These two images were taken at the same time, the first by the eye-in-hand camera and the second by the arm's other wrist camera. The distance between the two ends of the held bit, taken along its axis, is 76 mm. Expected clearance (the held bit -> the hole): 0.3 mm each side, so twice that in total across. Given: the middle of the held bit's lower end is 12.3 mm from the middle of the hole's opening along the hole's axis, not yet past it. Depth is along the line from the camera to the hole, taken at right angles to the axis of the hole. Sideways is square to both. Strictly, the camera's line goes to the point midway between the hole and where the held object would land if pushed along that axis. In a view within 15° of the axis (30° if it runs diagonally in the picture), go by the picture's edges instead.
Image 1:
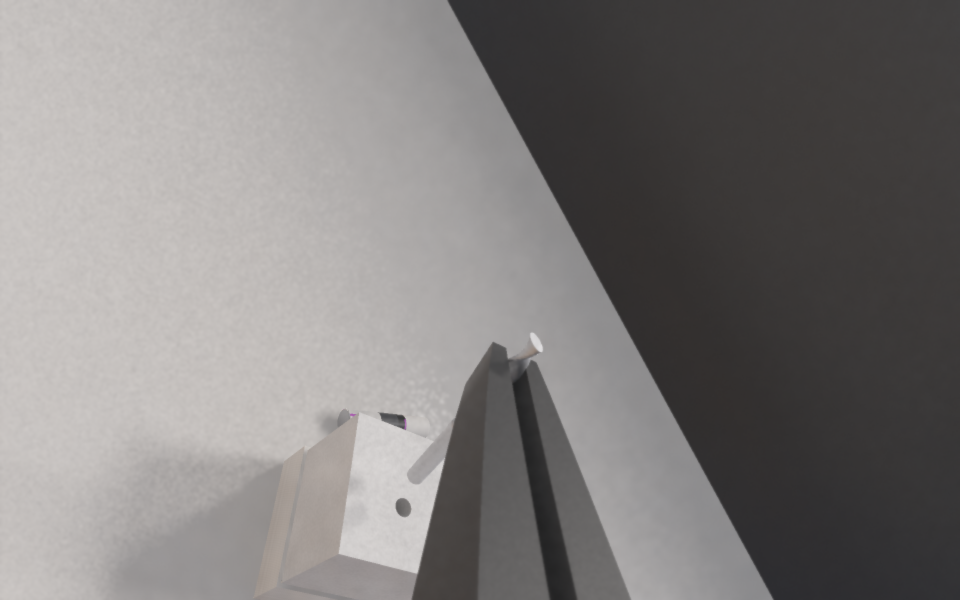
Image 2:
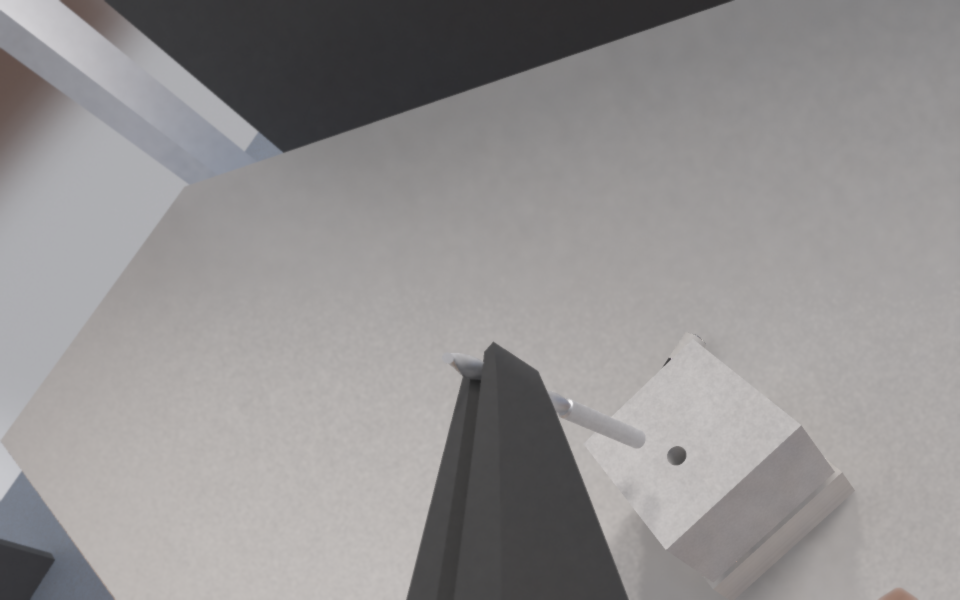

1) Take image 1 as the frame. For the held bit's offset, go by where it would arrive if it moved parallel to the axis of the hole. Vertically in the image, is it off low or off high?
High

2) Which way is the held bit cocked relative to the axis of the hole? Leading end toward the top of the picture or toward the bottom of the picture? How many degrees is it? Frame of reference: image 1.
Down, 10 deg

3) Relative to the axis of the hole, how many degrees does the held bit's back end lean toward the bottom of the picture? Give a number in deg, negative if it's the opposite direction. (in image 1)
-10

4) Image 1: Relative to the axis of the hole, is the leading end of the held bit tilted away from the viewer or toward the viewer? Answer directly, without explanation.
Away

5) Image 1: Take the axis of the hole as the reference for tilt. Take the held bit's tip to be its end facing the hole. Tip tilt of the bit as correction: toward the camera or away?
As correction, the tip should be tilted 8° toward the camera.

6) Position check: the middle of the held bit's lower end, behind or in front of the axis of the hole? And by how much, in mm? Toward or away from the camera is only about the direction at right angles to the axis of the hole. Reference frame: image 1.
In front, 0.5 mm
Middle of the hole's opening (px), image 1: (403, 507)
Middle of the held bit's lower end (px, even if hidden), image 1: (414, 476)
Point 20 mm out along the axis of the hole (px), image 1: (440, 488)
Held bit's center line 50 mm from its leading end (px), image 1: (487, 396)
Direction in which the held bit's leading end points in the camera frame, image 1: [-0.46, 0.62, 0.63]
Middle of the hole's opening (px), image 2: (676, 455)
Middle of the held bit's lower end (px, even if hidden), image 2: (639, 439)
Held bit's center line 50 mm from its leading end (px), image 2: (522, 390)
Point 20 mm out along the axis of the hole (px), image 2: (648, 430)
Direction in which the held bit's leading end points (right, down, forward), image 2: [0.76, 0.39, 0.52]
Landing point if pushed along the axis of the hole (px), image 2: (656, 454)
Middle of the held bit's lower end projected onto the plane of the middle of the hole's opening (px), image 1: (393, 489)
